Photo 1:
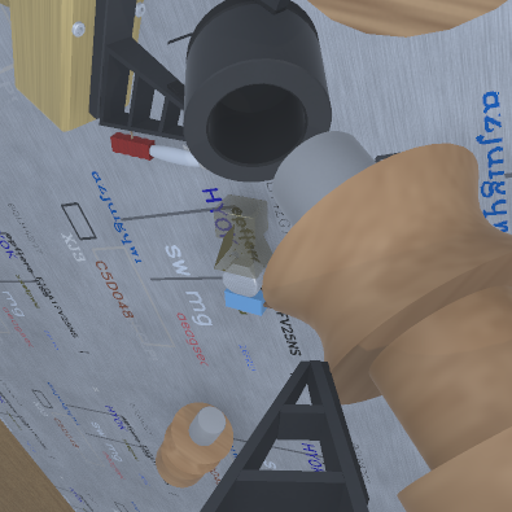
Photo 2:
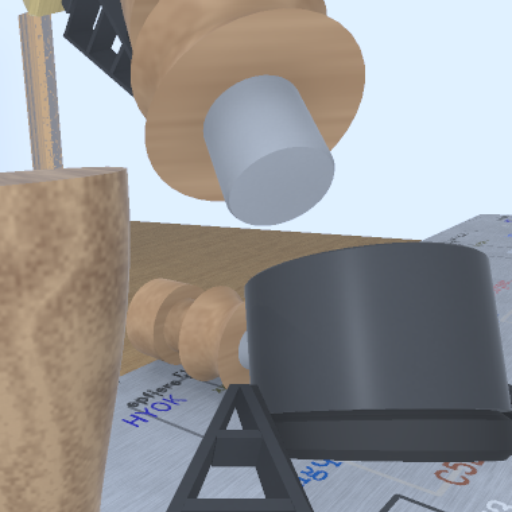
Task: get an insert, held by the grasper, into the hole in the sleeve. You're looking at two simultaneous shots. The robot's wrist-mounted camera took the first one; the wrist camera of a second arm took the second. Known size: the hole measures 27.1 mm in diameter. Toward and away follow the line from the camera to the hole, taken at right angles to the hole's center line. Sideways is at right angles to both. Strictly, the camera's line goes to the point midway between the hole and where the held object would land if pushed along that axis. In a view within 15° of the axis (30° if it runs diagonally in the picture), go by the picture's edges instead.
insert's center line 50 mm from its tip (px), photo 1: (435, 331)
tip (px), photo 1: (313, 169)

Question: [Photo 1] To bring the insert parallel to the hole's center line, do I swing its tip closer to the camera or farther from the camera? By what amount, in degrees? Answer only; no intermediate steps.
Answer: farther, 6.0 degrees

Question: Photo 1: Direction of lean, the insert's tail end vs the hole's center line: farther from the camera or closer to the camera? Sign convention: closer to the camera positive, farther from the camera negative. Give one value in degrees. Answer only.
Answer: -6.0
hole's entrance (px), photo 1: (256, 128)

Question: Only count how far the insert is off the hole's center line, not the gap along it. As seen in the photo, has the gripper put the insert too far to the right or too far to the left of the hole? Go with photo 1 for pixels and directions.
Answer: It has put it too far to the right.

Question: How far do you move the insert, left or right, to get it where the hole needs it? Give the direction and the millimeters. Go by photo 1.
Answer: 13.6 mm left

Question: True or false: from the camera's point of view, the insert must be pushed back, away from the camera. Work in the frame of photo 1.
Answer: True

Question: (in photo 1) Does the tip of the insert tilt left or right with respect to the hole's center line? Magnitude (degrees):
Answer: left, 23.0 degrees
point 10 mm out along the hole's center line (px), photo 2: (351, 229)
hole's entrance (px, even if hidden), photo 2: (356, 278)
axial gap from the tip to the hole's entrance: 23.6 mm
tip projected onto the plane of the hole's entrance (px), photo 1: (304, 109)
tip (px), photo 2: (280, 189)
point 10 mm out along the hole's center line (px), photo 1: (258, 152)
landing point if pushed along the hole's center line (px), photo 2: (288, 292)
